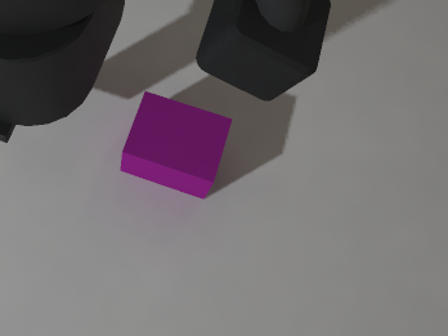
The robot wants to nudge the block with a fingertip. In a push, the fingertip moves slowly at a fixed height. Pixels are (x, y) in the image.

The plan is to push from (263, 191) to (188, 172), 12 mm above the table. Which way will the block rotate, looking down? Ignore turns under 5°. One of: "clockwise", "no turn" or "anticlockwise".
clockwise
